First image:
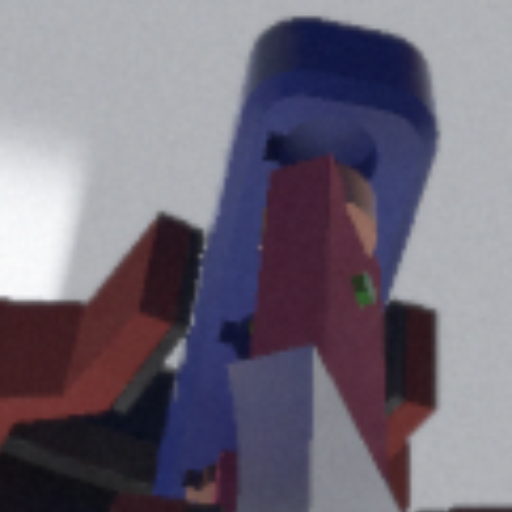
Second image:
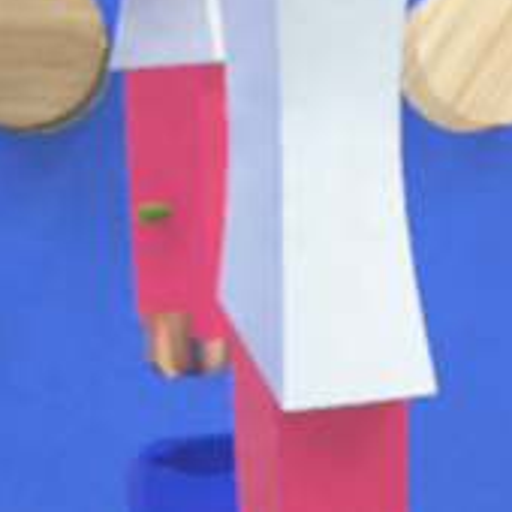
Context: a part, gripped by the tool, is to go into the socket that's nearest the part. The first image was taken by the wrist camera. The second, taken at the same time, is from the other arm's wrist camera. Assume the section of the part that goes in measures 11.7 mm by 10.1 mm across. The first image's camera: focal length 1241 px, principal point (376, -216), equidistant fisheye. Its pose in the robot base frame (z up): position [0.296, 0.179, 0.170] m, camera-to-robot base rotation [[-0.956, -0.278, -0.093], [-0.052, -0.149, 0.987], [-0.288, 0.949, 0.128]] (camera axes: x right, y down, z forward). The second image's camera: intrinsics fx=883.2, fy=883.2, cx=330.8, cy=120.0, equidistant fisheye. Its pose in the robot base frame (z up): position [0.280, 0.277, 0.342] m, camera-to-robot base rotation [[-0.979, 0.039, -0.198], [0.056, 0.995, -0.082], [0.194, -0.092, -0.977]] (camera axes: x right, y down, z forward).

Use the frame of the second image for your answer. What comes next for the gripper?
Twist the part 33° clockwise, as seen from its back end. Move the part 1.0 mm right and 3.0 mm toward the camera. Then slide it straight in.
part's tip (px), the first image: (327, 191)
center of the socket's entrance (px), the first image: (328, 158)
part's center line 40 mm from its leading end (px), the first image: (319, 461)
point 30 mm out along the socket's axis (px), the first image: (325, 325)
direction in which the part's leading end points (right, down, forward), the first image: [-0.02, -0.26, 0.96]
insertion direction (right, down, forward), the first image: [-0.03, -0.27, 0.96]
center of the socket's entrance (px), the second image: (209, 456)
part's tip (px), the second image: (195, 366)
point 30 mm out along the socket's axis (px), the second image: (196, 228)
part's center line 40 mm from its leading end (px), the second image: (180, 52)
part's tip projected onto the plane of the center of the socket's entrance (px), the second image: (200, 448)
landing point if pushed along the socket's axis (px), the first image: (328, 135)
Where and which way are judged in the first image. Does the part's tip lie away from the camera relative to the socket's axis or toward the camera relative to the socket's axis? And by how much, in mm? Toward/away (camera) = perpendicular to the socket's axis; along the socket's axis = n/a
toward, 3.2 mm
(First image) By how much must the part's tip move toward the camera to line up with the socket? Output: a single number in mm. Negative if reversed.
-3.2
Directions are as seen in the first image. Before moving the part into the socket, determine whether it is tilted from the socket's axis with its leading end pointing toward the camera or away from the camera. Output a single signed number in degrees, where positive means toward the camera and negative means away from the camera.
0
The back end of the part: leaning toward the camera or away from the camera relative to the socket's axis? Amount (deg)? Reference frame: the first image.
0°
